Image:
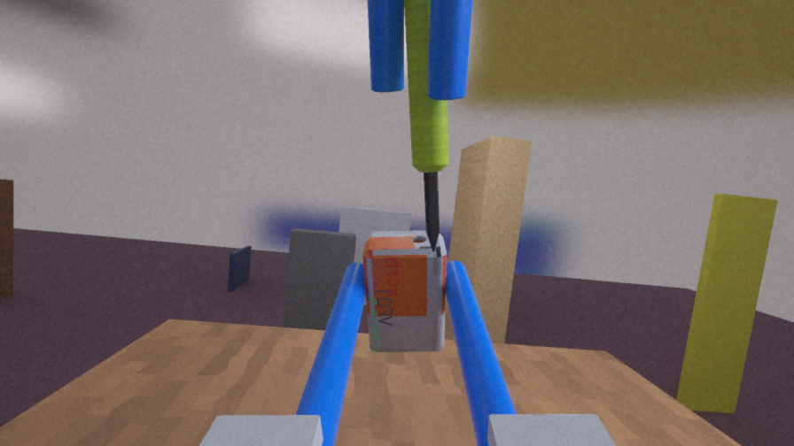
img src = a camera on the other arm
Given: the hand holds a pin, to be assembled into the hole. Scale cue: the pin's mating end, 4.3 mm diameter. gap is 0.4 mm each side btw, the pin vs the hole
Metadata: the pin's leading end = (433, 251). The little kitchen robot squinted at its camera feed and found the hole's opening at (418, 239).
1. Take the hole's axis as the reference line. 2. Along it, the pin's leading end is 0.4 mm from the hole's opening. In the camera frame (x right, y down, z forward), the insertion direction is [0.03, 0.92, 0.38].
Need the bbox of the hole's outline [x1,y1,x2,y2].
[411, 236, 425, 242]
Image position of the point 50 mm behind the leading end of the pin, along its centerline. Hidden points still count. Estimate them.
(427, 82)
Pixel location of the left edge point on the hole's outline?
(411, 239)
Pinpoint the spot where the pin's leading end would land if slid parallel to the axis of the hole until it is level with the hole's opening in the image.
(433, 252)
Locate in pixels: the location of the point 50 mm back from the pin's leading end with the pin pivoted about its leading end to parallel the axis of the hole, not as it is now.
(435, 79)
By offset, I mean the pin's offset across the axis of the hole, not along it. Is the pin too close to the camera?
Yes.
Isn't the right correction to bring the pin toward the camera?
No
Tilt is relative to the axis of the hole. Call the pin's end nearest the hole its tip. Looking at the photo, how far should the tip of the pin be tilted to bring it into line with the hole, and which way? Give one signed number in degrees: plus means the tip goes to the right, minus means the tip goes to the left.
-2°
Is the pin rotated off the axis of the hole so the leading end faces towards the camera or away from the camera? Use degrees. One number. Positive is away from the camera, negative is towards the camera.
-9
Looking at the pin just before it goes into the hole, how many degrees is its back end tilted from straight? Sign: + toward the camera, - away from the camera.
-9°
